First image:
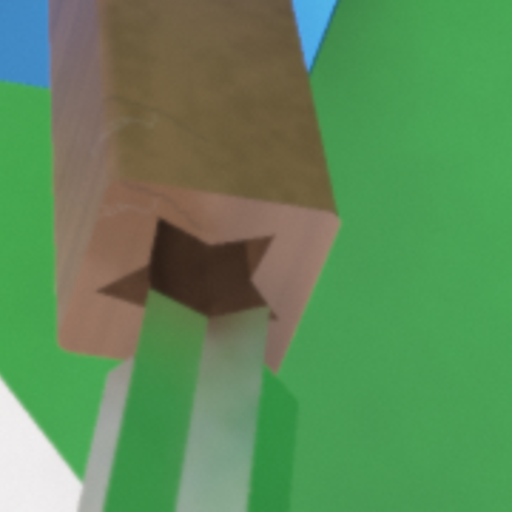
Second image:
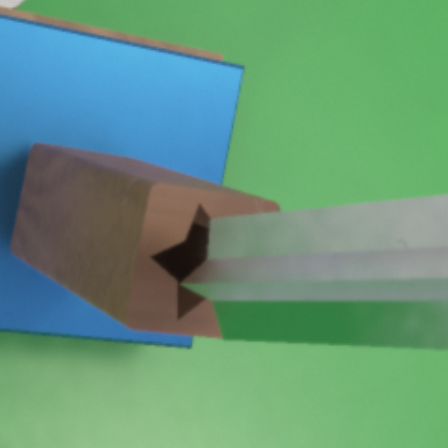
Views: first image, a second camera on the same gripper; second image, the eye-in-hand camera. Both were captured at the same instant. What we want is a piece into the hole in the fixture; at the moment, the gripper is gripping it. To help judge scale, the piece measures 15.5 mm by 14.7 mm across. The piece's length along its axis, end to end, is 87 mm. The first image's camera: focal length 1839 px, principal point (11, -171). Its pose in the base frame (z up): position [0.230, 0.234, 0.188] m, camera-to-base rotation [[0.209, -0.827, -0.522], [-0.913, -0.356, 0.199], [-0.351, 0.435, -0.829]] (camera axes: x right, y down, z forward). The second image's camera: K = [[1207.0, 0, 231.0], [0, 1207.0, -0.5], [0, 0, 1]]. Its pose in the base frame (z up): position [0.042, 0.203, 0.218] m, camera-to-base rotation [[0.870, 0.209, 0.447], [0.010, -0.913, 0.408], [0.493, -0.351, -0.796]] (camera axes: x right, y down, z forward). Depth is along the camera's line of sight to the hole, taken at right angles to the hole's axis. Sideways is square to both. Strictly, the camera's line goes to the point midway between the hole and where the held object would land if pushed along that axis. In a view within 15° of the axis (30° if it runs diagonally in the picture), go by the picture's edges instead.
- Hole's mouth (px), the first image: (195, 283)
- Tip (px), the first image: (204, 362)
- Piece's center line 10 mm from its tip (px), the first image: (190, 450)
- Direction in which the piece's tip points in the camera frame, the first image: [0.20, -0.41, 0.89]
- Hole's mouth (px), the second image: (205, 263)
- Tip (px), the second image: (232, 276)
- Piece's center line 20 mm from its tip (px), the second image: (327, 273)
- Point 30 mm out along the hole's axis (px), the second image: (319, 314)
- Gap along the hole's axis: 8.4 mm
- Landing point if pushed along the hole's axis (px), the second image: (204, 264)
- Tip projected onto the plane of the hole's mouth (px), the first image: (195, 285)
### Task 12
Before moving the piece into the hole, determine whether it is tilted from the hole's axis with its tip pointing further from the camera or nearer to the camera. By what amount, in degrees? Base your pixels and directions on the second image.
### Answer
1.7° nearer
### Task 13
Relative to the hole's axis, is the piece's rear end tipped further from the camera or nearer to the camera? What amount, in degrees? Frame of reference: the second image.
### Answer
1.7° further
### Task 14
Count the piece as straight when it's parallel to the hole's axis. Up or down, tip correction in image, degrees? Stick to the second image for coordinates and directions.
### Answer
Up 13.9°
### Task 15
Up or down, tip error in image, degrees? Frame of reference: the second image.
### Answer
Down 13.9°
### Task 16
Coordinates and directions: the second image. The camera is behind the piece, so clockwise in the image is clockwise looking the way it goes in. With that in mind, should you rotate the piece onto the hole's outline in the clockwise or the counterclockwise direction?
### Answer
Rotate it in the clockwise direction.
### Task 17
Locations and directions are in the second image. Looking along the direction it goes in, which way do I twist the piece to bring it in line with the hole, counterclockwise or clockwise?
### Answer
Twist it 12.1° clockwise.
